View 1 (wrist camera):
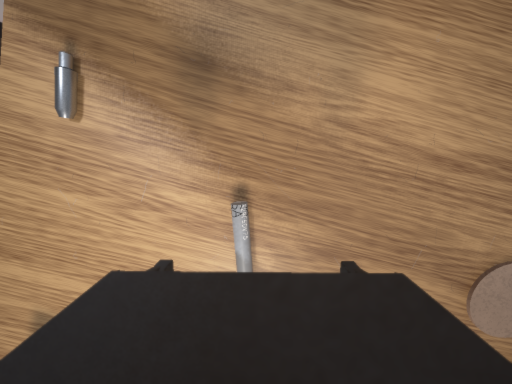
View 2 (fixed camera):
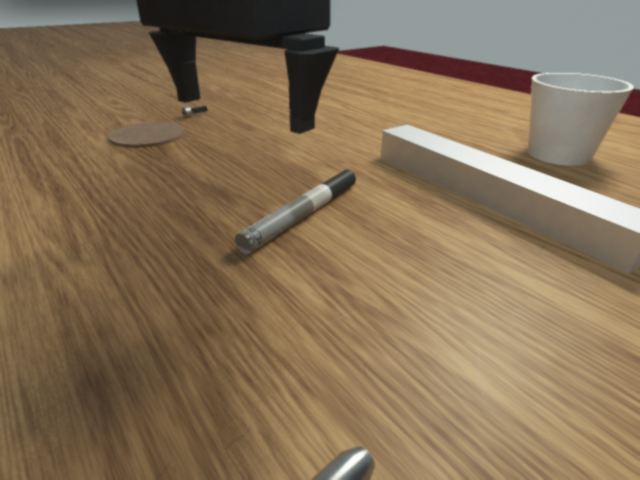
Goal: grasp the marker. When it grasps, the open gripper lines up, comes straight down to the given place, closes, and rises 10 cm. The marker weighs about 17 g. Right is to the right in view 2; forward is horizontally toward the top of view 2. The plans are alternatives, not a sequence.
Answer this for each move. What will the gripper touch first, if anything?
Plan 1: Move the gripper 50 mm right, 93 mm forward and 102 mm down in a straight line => The table
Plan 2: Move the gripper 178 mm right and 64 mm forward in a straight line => Nothing
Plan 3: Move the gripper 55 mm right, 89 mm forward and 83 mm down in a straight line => Nothing
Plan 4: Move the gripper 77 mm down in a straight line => Nothing
